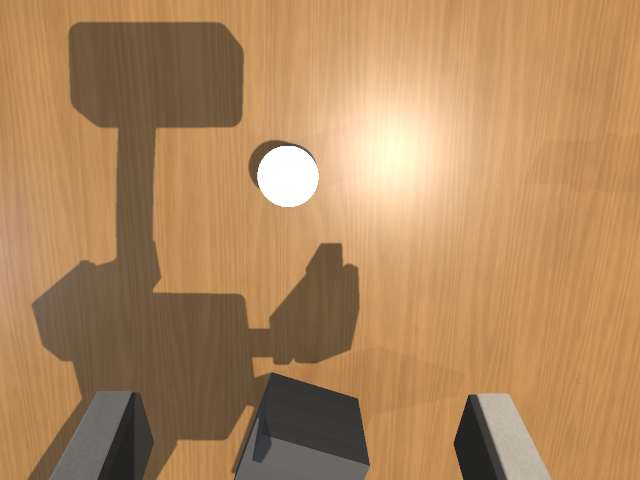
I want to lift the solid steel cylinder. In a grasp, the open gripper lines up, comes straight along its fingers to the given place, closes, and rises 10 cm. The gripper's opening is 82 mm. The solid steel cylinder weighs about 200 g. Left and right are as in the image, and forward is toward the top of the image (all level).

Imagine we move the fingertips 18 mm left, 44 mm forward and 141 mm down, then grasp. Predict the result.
It's held firmly, and lifts cleanly.

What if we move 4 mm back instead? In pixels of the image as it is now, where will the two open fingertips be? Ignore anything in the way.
(149, 431) and (458, 432)

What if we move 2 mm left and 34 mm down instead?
(175, 356) and (421, 358)

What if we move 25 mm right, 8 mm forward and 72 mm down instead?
(266, 292) and (465, 295)
